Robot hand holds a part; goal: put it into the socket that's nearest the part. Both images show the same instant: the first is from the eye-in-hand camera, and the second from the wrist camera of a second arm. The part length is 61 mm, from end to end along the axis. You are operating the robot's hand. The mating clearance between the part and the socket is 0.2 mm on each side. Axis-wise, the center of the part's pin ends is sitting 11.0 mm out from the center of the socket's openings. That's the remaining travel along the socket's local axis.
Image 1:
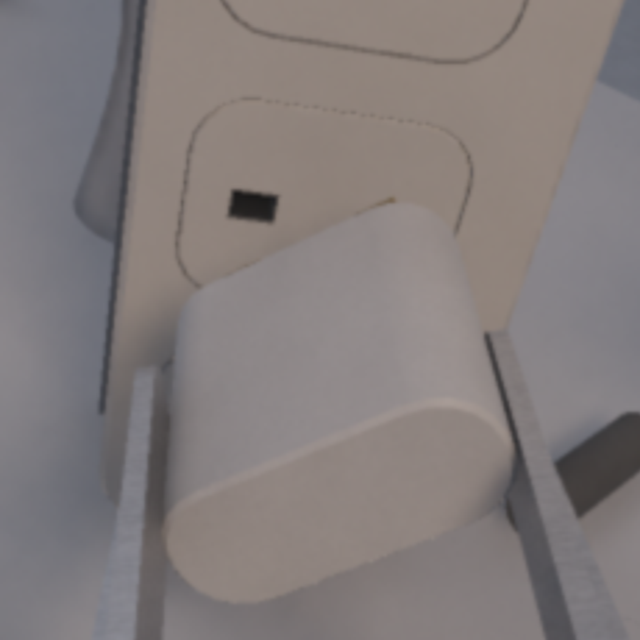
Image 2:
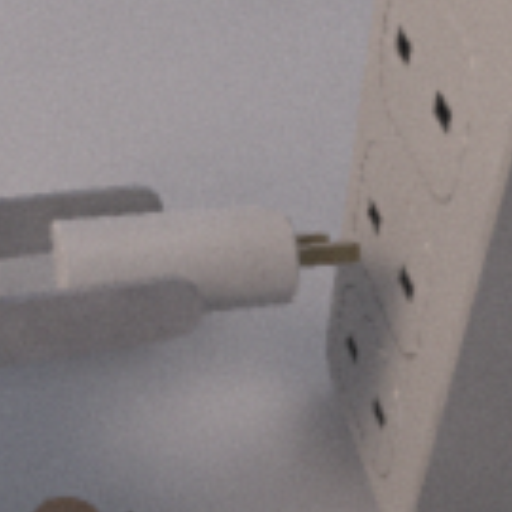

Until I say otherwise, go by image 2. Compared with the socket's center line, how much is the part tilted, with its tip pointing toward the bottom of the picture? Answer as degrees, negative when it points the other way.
2.4
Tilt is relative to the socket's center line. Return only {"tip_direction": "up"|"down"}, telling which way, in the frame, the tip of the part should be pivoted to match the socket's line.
{"tip_direction": "up"}
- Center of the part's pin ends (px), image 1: [313, 245]
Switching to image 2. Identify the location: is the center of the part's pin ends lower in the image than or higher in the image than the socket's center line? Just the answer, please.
Higher
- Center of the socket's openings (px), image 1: [321, 215]
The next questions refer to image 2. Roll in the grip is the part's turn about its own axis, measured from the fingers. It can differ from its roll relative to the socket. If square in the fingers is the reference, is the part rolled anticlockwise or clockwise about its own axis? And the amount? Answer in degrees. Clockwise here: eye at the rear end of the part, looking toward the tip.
Anticlockwise, 21.4°
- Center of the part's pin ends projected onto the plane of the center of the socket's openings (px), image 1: [309, 208]
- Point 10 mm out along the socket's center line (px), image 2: [347, 255]
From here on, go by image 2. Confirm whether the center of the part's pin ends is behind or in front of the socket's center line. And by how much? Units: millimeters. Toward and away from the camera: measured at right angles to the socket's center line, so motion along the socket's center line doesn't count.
Behind, 1 mm
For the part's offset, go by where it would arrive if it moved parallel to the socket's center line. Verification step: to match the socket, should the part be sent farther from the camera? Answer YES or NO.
NO
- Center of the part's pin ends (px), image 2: [340, 246]
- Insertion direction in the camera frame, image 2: [0.96, -0.14, 0.24]
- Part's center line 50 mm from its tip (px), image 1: [330, 451]
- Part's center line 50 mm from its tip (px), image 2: [111, 266]
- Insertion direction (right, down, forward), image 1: [-0.03, -0.65, 0.76]
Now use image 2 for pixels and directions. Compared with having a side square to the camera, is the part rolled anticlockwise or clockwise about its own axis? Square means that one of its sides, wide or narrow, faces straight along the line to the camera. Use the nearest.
Clockwise
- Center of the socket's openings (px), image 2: [389, 249]
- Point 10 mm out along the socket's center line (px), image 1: [325, 249]
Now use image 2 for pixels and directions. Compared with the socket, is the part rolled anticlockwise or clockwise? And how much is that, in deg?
Anticlockwise, 37.1°
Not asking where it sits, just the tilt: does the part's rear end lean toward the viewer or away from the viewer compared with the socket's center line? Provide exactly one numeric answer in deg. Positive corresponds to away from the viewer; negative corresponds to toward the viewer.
-0.7
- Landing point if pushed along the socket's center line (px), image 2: [387, 239]
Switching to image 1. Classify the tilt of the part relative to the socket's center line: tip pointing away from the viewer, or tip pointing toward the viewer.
Away
